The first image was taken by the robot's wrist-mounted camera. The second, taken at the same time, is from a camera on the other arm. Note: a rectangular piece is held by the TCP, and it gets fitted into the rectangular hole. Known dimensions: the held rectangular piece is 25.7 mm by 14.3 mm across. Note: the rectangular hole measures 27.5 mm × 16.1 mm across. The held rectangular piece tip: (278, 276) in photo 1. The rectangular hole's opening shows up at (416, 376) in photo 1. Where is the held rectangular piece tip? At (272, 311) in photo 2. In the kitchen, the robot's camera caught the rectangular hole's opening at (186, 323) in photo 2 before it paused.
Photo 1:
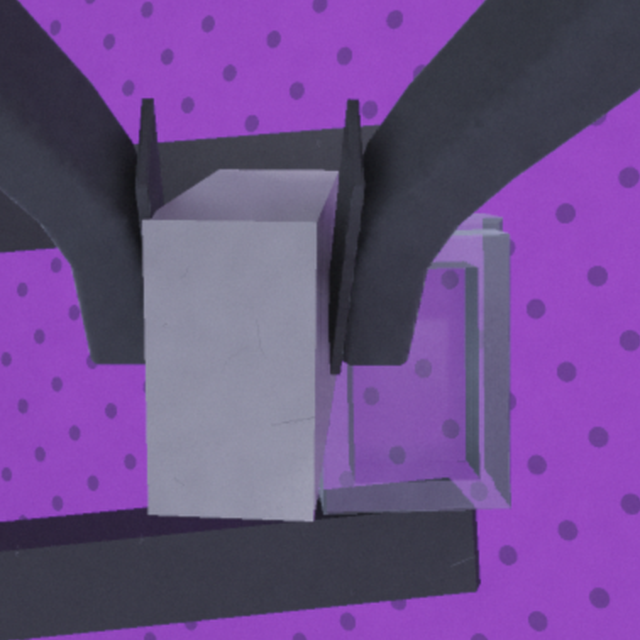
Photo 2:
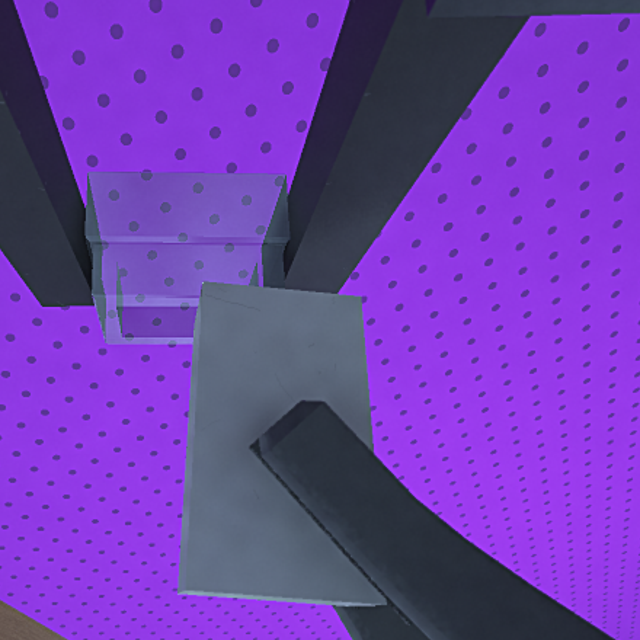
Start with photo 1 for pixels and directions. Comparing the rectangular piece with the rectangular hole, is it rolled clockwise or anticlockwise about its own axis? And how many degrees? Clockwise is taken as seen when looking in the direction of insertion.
Clockwise, 2°
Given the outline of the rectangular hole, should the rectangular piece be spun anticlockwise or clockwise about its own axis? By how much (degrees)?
Anticlockwise, 2°
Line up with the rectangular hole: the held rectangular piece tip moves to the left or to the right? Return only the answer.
Right
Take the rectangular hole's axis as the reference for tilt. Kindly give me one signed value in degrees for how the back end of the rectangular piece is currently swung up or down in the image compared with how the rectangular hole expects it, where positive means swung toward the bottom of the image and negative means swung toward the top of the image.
+5°
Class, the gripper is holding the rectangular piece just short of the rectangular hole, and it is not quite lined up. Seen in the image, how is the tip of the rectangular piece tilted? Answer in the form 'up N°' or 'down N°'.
up 5°
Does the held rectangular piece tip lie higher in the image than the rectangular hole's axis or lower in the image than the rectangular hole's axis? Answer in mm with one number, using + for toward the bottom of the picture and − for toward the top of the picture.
-13.4
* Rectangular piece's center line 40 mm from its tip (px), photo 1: (238, 356)
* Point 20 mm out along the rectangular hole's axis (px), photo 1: (441, 409)
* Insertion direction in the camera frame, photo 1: [-0.01, -0.12, 0.99]
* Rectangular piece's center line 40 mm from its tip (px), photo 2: (273, 554)
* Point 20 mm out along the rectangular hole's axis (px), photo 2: (187, 418)
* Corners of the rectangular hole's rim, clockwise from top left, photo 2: (116, 306), (259, 306), (246, 337), (122, 337)
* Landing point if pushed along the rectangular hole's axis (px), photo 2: (270, 284)
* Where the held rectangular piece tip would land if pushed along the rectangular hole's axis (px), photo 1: (277, 272)
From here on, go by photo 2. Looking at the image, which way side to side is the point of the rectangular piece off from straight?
Right
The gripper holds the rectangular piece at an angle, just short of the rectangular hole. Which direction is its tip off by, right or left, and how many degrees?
Right, 4 degrees
